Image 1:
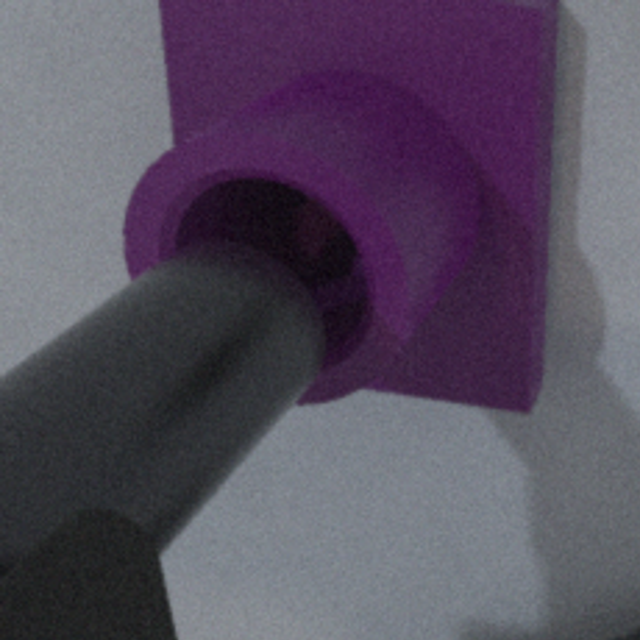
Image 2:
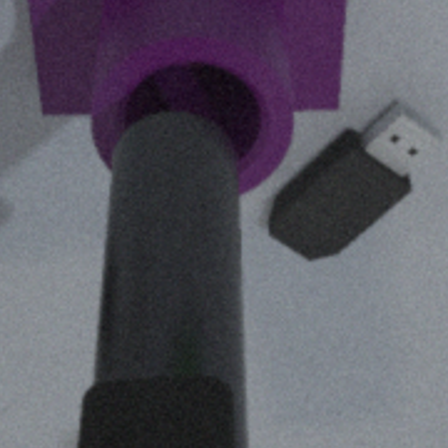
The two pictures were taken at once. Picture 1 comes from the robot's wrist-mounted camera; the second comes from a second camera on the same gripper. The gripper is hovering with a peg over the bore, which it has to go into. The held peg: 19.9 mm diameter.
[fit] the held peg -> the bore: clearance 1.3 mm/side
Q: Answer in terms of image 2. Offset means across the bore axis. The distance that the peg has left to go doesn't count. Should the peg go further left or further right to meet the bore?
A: right
